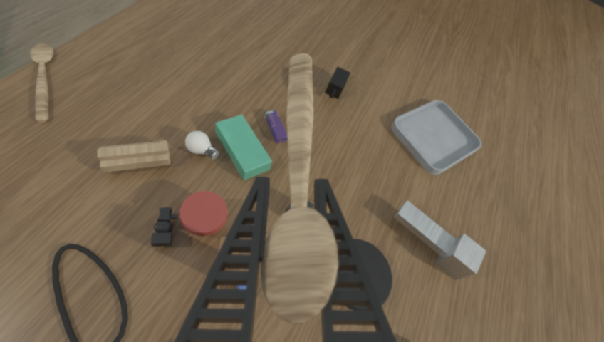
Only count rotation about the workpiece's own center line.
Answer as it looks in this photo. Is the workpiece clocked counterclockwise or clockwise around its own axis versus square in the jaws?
counterclockwise
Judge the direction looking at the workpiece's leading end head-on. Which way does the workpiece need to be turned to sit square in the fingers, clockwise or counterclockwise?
counterclockwise
